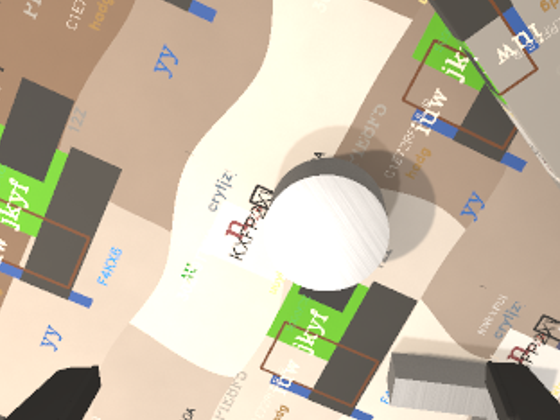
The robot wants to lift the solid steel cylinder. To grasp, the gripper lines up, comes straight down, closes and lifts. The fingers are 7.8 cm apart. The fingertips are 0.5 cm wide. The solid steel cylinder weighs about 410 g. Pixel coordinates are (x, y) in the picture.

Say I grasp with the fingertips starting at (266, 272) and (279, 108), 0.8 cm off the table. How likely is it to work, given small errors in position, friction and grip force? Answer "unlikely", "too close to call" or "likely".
unlikely
